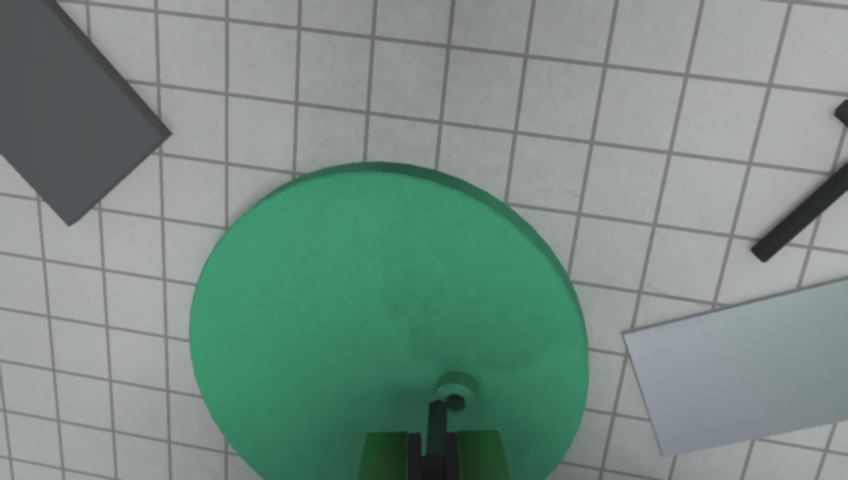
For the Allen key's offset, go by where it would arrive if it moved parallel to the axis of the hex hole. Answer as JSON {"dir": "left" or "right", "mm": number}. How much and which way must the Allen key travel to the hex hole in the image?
{"dir": "right", "mm": 3.5}
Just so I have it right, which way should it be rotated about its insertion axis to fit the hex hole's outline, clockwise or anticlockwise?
Anticlockwise
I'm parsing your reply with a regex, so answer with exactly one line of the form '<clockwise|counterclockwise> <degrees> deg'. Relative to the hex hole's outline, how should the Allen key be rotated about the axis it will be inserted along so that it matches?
counterclockwise 7.8 deg
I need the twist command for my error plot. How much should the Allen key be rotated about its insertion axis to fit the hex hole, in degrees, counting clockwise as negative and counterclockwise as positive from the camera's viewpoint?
7.8°
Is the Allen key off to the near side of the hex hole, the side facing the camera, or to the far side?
near
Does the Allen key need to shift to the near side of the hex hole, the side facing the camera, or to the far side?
far
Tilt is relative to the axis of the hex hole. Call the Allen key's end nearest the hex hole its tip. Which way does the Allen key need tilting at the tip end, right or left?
Right
